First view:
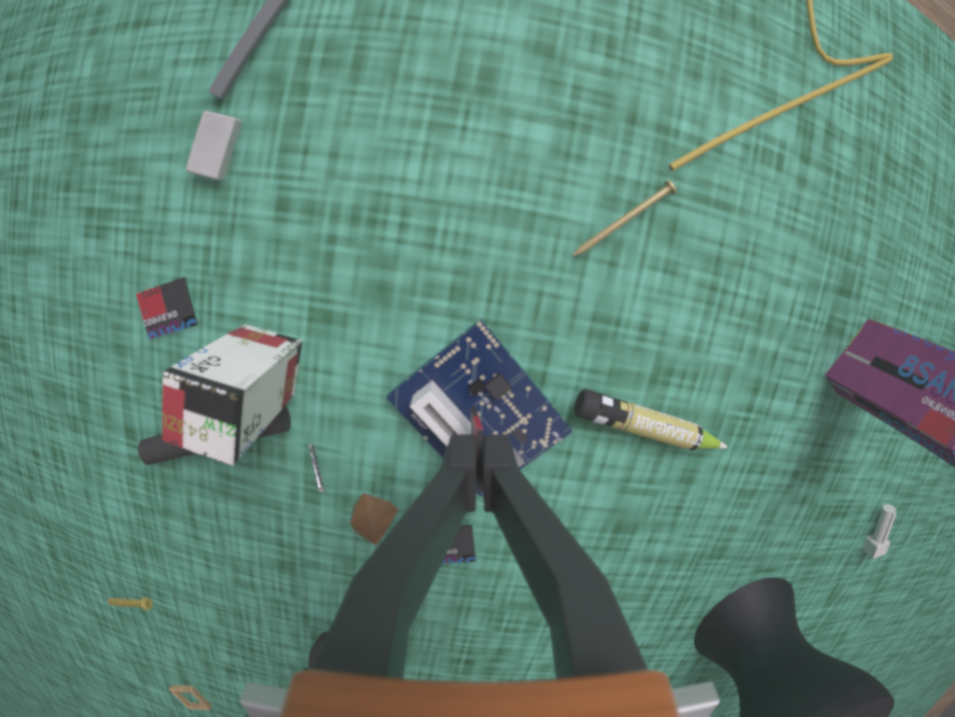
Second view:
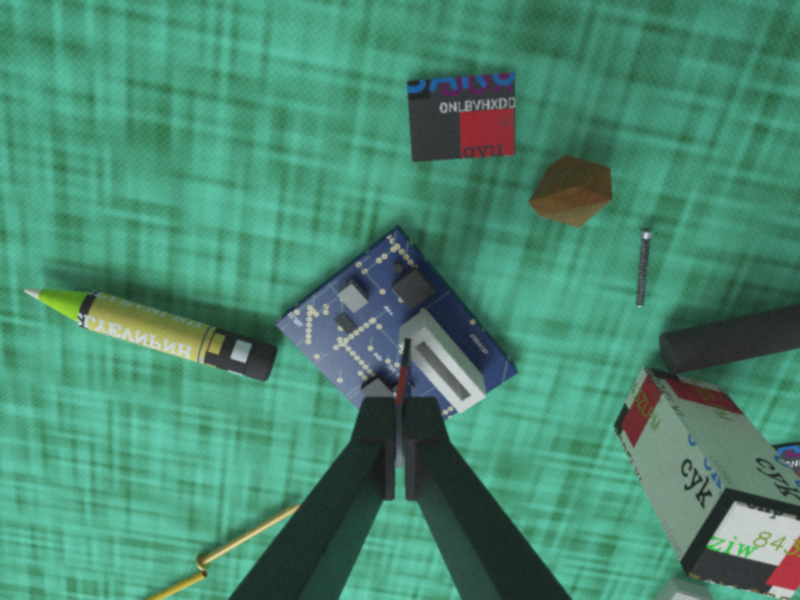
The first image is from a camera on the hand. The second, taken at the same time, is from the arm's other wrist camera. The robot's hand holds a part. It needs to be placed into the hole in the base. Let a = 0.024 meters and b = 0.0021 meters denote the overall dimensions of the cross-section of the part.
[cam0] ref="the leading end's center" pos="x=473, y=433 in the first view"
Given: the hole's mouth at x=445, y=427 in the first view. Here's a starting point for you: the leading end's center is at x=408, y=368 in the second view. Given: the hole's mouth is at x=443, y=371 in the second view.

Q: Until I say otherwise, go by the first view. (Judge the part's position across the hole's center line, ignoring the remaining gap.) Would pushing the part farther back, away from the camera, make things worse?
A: Yes

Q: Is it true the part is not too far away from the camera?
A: No

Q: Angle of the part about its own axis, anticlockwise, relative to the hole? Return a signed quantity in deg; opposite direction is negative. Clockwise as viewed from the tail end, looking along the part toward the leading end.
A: -39.0

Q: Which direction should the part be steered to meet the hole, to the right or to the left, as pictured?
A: It should be steered to the left.

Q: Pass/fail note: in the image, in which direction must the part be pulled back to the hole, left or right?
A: Left

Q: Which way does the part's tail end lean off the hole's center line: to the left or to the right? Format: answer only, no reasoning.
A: right

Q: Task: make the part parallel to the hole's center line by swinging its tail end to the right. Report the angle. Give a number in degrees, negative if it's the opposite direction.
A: -3.4

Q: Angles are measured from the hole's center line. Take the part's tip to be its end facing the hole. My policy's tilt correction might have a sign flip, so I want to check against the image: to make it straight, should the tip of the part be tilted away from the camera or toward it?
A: The tip should be tilted toward the camera.
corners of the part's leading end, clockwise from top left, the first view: x=470, y=406, x=475, y=405, x=476, y=460, x=471, y=460
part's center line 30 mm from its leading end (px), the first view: x=479, y=459
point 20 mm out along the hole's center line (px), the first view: x=443, y=449
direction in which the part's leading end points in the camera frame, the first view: [-0.09, -0.16, 0.98]
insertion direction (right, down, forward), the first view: [-0.03, -0.29, 0.96]
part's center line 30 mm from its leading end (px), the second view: x=399, y=432
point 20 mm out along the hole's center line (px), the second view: x=445, y=405
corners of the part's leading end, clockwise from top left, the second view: x=404, y=337, x=411, y=337, x=411, y=397, x=405, y=397
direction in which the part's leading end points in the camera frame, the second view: [0.09, -0.51, 0.86]
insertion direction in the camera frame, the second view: [0.03, -0.40, 0.92]
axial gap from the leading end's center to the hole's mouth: 1.7 mm
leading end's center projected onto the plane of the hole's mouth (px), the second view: x=408, y=365
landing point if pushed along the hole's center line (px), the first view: x=473, y=431

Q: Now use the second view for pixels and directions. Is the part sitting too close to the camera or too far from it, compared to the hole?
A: Too close

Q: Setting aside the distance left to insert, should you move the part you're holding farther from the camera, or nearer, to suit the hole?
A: Farther
